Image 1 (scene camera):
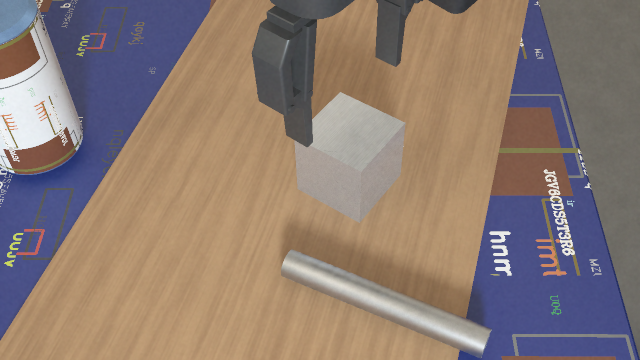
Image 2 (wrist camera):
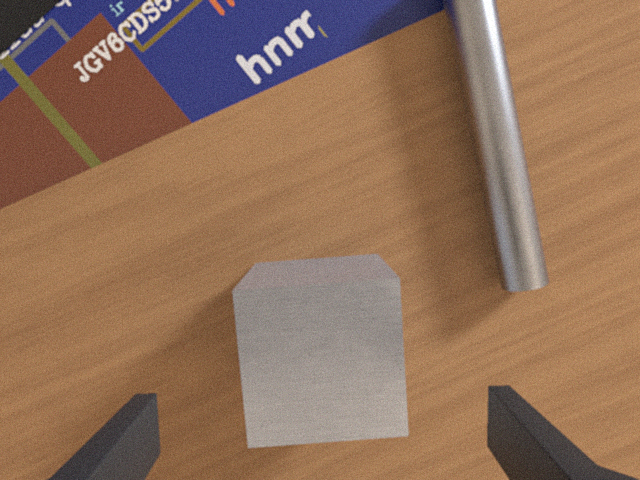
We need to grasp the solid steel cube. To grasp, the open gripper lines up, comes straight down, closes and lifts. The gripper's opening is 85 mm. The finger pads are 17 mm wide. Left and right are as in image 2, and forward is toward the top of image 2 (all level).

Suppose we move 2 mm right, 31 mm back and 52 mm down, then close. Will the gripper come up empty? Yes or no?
Yes

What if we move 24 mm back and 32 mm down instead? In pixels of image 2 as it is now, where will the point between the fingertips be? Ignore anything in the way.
[322, 438]

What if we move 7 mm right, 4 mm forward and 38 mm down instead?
[341, 351]

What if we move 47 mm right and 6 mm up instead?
[514, 433]

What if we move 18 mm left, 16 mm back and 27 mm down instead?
[267, 423]

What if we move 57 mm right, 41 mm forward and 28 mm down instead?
[504, 249]

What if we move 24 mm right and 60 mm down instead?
[382, 340]

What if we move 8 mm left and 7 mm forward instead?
[290, 394]
